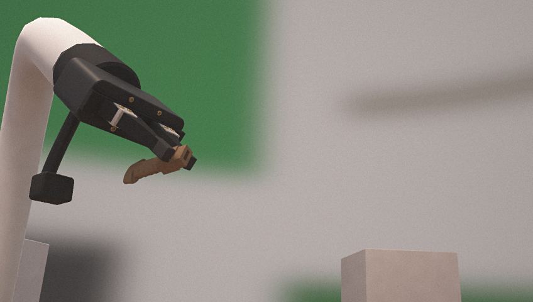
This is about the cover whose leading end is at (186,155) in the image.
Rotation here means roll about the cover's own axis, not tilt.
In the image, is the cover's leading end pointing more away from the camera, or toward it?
toward
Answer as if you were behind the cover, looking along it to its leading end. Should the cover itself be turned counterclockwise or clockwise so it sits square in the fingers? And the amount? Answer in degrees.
clockwise, 30°
